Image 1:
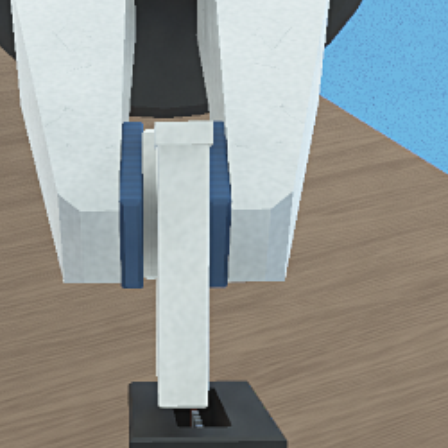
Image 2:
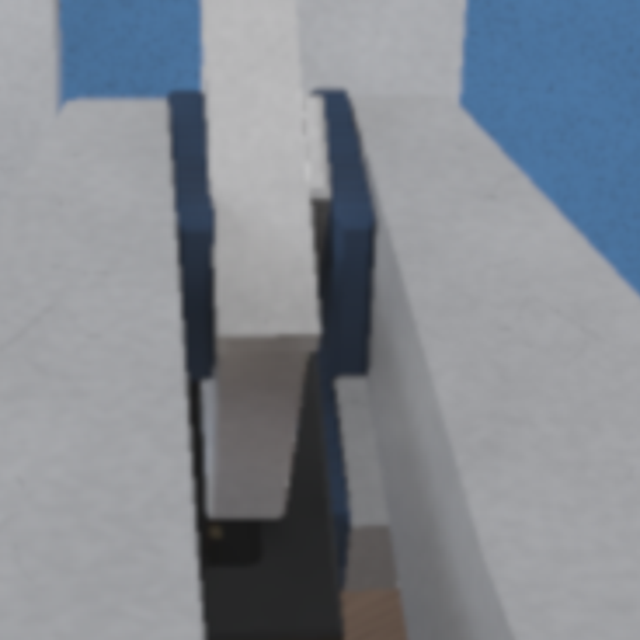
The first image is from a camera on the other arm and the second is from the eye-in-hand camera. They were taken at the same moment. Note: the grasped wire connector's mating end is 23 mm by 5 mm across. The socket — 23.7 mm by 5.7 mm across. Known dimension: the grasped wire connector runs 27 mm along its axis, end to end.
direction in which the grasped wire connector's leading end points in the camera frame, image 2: [0.00, 0.51, 0.86]
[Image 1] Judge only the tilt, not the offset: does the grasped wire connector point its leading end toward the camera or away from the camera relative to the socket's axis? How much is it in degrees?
toward, 1°
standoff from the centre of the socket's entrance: 0.002 m
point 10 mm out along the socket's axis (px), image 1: (198, 316)
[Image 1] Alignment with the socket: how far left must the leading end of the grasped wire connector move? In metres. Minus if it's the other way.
-0.002
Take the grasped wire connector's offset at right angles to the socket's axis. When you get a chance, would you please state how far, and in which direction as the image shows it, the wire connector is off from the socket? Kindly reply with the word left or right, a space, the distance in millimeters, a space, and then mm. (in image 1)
left 2 mm
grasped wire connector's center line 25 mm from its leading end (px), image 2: (255, 166)
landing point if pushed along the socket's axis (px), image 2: (236, 376)
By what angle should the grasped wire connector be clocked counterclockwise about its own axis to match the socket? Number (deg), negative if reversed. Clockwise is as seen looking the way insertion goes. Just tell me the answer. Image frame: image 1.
+1
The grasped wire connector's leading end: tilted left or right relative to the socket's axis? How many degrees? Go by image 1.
0°
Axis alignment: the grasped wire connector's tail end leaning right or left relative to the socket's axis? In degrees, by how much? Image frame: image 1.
0°
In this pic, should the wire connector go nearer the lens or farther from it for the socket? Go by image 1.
Farther
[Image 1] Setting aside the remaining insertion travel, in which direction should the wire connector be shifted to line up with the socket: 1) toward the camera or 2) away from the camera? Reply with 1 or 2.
2
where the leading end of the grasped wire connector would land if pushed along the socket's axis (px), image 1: (180, 409)
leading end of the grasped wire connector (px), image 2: (237, 362)
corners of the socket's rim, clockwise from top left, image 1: (168, 387), (214, 387), (232, 426), (177, 427)
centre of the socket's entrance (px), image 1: (197, 405)
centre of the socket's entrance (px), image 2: (208, 404)
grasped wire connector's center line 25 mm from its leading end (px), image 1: (180, 154)
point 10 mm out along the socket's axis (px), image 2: (212, 334)
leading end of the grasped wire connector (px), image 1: (180, 390)
